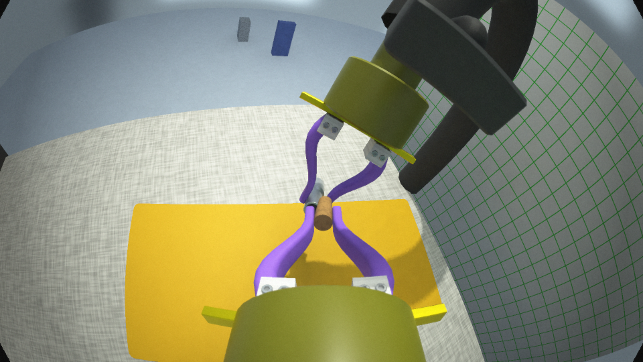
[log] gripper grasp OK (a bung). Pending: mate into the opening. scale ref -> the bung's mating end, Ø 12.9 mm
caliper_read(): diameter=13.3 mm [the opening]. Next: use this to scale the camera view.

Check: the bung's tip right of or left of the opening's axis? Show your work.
Tip at (325, 202), opening at (312, 210)
Gap along the axis ≈ 23.6 mm
Pushed straight in, it lands at (325, 191)
Its miss has a component of 11.5 px right
Scale that way ≈ 1.05 px/mm
Offset = 11.5 / 1.05 = 11.0 mm
Final answer: Right

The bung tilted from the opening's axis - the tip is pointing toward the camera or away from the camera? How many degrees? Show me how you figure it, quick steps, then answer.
If it were straight, the bung would be seen about 24° from end-on
It's seen about 27° from end-on
Its back end leans 27 - 24 = 3° away from the camera, so its tip points toward the camera
Final answer: Toward, 3°

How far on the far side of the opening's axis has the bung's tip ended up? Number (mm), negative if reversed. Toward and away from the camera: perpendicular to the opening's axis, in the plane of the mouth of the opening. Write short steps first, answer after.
Tip at (325, 202), opening at (312, 210)
Gap along the axis ≈ 23.6 mm
Pushed straight in, it lands at (325, 191)
Its miss has a component of 19.5 px toward the camera
Scale that way ≈ 0.96 px/mm
Offset = 19.5 / 0.96 = 20.3 mm
Final answer: -20.3
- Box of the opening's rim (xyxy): [305, 203, 319, 216]
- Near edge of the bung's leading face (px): (325, 196)
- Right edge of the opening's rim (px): (319, 210)
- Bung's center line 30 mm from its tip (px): (323, 221)
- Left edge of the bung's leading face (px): (318, 201)
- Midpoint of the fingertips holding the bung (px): (323, 212)
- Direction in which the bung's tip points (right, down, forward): [0.07, -0.37, 0.93]
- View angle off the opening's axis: 26°
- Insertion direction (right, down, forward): [0.03, -0.32, 0.95]
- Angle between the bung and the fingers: 7°
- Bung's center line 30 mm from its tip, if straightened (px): (324, 219)
